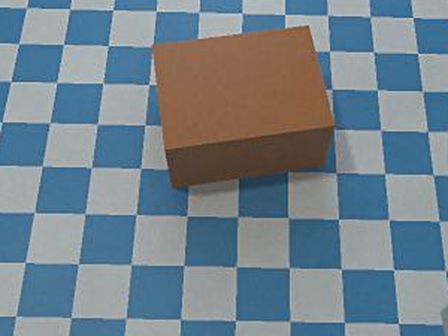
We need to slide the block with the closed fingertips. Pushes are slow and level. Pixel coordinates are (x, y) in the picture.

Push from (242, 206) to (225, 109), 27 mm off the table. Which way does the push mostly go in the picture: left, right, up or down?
up

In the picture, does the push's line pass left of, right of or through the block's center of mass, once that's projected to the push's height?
Left of it

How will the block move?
It slides, and turns clockwise by about 15° (seen from above).
